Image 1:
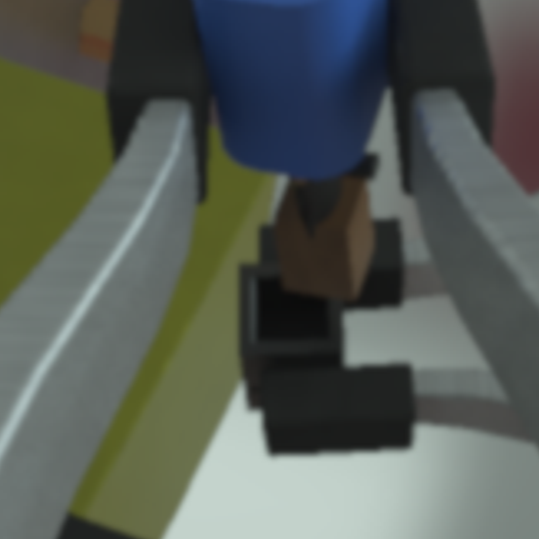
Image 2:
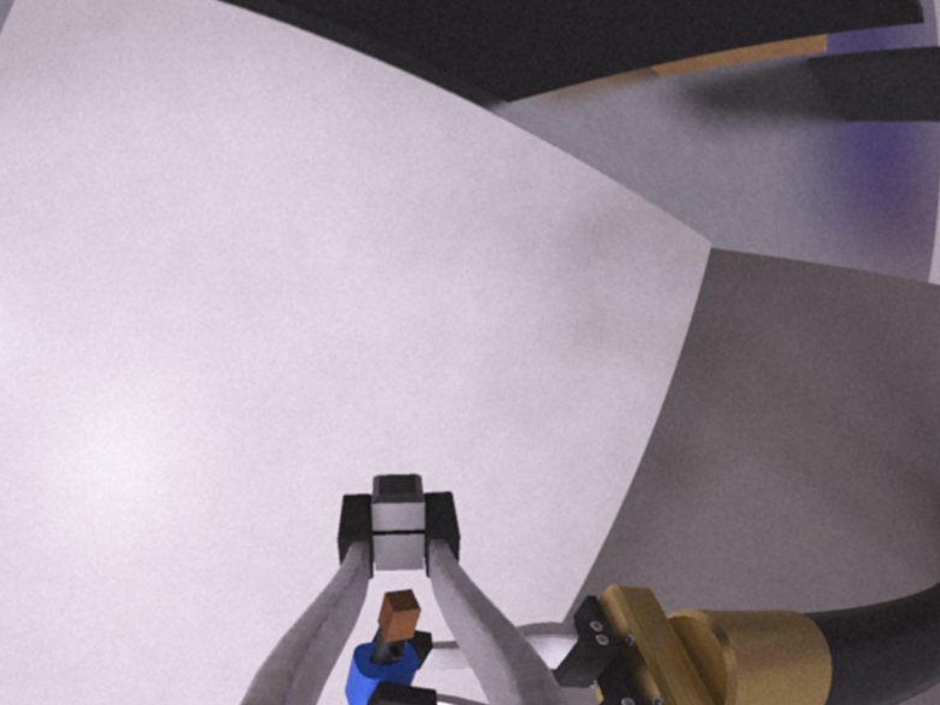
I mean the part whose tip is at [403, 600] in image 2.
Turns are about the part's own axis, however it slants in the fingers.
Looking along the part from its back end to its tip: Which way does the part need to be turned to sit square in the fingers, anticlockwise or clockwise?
Anticlockwise

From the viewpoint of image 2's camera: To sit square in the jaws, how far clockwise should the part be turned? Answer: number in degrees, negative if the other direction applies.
18
